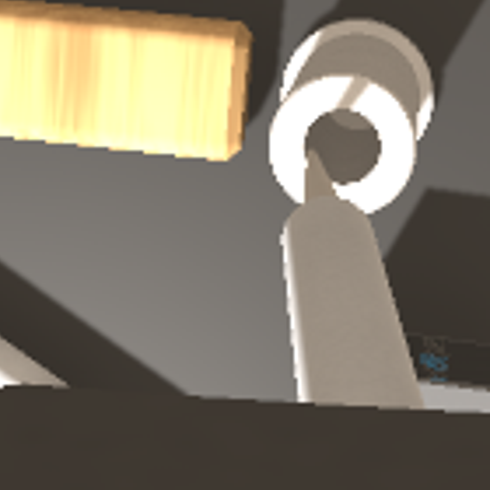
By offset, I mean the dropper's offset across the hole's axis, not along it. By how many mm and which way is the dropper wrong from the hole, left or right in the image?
4.1 mm left

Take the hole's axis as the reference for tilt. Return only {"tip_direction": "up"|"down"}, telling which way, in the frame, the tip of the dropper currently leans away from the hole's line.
{"tip_direction": "up"}

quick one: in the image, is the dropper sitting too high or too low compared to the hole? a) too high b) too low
b

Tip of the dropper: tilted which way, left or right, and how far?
8° to the left
